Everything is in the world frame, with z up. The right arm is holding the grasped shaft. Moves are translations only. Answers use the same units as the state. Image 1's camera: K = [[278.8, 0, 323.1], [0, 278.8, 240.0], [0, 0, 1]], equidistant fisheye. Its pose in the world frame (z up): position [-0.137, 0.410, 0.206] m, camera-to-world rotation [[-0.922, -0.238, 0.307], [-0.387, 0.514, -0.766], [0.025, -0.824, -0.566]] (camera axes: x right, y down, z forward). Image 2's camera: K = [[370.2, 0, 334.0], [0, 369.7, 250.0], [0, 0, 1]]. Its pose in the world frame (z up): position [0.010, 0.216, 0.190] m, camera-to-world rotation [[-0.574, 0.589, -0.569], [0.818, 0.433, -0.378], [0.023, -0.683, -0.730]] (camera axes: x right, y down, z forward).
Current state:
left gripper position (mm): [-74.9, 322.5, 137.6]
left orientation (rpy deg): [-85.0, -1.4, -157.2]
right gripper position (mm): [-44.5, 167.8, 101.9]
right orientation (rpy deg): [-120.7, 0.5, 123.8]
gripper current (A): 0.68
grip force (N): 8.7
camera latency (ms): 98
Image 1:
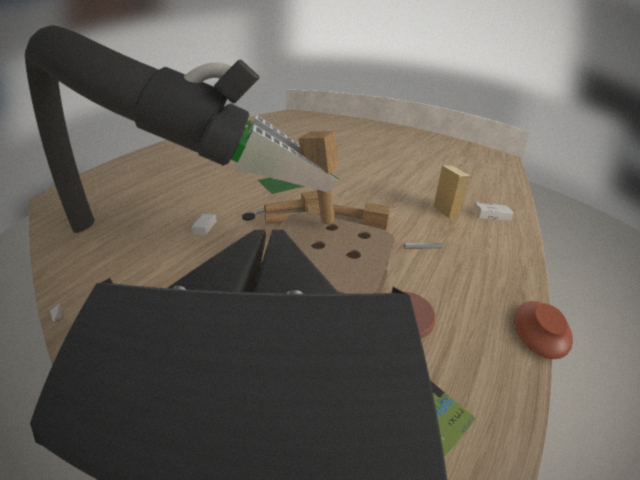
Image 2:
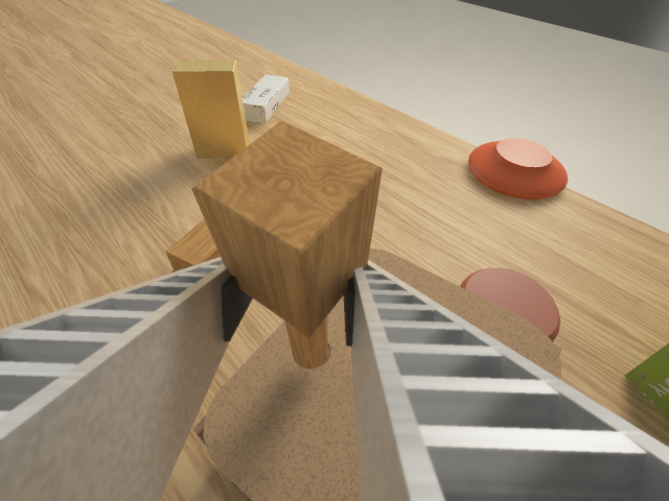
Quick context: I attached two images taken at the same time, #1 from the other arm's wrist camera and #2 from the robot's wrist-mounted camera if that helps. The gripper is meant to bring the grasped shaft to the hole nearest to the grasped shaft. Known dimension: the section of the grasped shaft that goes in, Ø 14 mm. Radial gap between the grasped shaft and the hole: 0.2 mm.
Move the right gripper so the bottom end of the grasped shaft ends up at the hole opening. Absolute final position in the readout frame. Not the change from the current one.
[-48.5, 166.3, 95.3]

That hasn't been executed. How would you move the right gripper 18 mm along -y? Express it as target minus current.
[0.0, -18.0, 0.0]
